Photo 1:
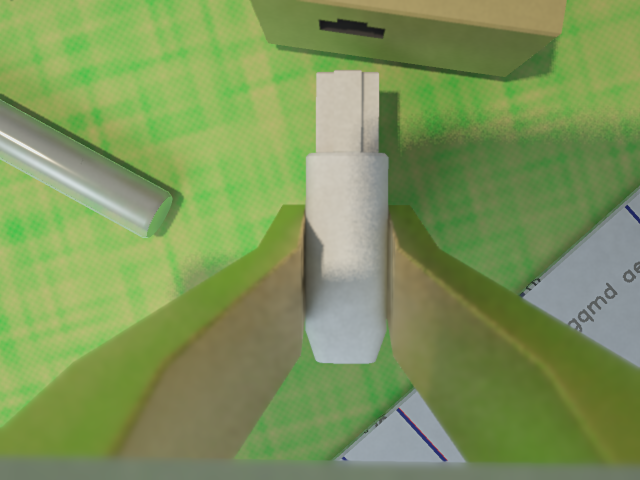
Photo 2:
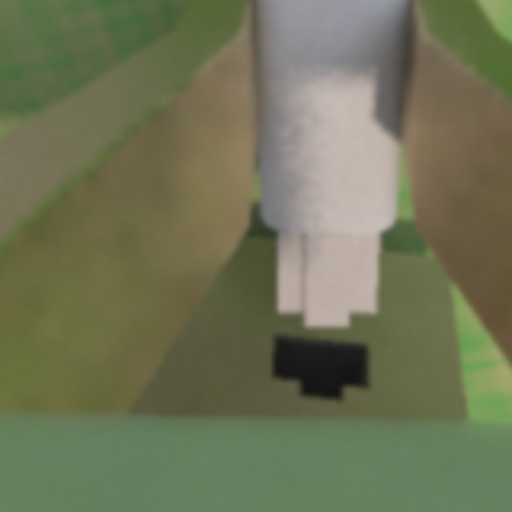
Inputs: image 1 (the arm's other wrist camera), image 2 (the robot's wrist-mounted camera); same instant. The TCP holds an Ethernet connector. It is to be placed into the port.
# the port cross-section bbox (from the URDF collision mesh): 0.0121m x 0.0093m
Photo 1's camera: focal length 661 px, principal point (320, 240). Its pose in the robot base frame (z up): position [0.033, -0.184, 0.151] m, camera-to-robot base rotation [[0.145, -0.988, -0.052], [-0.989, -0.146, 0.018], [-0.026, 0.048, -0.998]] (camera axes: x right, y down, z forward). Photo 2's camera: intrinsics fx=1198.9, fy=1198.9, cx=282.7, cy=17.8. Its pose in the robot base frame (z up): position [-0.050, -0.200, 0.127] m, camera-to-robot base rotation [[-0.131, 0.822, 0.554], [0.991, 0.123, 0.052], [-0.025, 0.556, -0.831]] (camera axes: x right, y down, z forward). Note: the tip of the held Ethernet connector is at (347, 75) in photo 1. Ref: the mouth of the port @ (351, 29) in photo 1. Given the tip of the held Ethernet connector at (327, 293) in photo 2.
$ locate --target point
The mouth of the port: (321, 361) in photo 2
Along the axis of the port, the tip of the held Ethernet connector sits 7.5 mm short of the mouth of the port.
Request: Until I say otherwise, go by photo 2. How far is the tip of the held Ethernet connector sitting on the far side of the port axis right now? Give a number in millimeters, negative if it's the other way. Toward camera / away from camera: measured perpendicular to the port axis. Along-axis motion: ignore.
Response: +4

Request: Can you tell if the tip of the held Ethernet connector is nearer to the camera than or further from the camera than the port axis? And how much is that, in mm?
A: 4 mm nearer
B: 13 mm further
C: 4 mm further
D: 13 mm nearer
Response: C

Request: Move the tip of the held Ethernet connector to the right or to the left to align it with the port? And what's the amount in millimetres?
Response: 1 mm right

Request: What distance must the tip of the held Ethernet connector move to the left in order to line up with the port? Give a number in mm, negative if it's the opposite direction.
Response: -1

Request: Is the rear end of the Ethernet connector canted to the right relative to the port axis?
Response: no

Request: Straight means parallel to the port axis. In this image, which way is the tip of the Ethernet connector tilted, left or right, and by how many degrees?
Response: Right, 8.0 degrees
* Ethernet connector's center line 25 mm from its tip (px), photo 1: (346, 207)
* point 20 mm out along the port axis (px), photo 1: (335, 138)
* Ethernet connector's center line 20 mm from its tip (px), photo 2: (328, 168)
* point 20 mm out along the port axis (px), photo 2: (347, 244)
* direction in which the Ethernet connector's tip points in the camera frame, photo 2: [0.01, 0.83, 0.55]
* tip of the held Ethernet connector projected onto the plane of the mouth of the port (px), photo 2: (317, 334)
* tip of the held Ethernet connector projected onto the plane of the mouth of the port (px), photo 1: (353, 35)
